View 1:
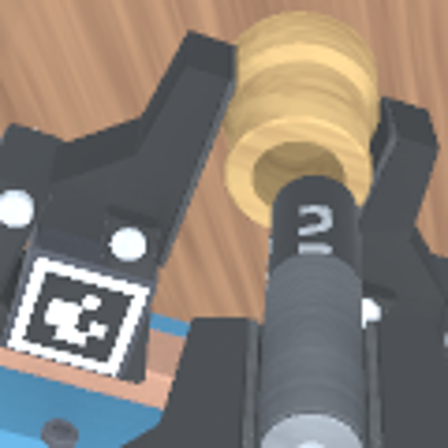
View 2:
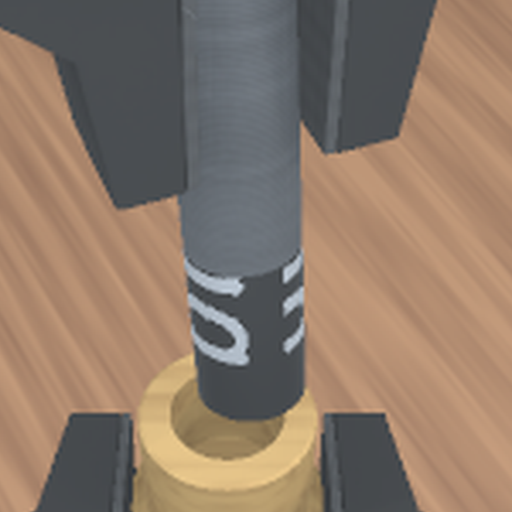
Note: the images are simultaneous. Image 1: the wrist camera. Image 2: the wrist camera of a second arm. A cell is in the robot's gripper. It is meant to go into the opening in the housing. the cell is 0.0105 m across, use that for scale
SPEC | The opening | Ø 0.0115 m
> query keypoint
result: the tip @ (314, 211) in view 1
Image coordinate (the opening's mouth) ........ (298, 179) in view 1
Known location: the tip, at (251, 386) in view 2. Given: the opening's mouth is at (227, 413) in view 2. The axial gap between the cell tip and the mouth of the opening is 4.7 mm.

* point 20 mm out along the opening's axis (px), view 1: (296, 288)
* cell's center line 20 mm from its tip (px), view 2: (240, 217)
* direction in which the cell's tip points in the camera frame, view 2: [0.06, 0.76, 0.65]
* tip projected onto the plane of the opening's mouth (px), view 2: (251, 416)
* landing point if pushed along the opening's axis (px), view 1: (314, 187)

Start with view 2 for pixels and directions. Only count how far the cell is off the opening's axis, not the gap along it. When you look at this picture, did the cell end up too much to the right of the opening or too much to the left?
right

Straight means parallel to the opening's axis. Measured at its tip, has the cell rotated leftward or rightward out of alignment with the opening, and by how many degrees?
Rightward, 4°

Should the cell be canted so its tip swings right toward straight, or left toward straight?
Left

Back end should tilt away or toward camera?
toward

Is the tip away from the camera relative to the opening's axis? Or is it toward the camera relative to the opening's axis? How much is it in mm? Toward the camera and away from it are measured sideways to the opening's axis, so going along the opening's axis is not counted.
0.4 mm toward
